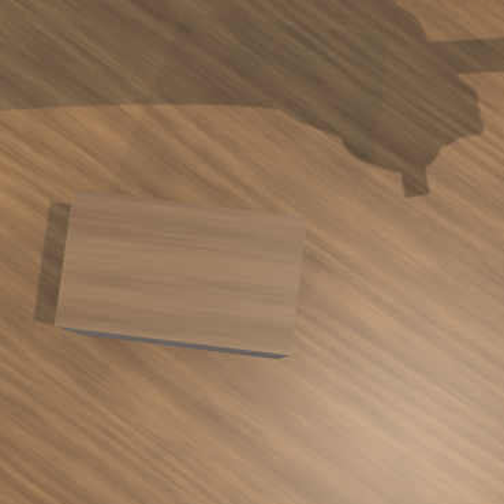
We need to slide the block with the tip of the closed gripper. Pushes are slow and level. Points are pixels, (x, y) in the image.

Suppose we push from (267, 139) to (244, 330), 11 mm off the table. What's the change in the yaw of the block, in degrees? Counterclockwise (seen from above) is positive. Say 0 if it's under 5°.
-58
